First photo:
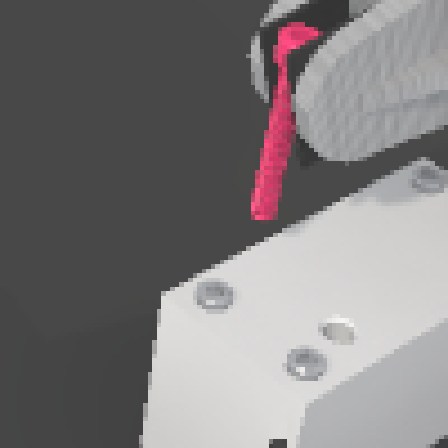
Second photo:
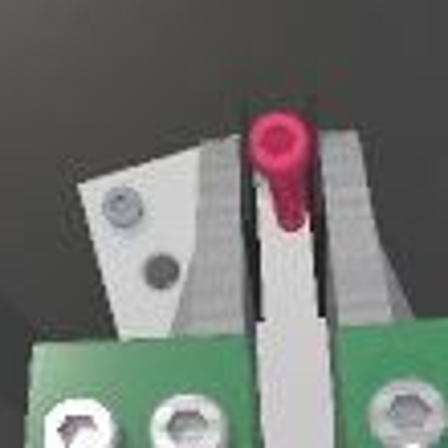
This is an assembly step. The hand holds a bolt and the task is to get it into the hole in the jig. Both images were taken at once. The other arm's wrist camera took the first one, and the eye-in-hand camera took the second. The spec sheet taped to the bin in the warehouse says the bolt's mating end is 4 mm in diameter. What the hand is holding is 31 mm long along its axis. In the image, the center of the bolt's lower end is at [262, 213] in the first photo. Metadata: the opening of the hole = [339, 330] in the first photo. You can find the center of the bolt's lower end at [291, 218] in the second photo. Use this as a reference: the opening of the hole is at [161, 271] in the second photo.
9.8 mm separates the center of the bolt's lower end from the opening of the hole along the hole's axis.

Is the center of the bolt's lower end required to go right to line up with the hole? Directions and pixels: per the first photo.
Yes

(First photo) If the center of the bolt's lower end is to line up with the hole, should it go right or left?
Right

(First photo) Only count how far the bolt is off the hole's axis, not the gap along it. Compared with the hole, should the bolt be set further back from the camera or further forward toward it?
Further forward

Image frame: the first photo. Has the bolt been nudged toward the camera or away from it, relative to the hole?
Away from it

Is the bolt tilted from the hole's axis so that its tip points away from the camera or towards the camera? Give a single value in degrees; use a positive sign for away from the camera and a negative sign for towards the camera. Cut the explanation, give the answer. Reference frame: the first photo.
1.4
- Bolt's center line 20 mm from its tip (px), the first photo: [286, 102]
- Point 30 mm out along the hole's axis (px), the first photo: [380, 164]
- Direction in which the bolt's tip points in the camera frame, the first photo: [-0.12, 0.66, 0.74]
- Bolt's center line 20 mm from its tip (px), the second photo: [283, 173]
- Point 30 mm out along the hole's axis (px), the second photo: [122, 218]
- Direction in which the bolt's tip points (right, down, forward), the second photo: [0.05, 0.34, 0.94]
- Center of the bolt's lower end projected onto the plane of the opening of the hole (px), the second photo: [291, 235]
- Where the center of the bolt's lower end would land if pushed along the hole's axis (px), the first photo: [252, 263]

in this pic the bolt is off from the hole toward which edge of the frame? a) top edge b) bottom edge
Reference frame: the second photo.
a

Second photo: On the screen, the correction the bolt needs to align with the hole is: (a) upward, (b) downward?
(b) downward
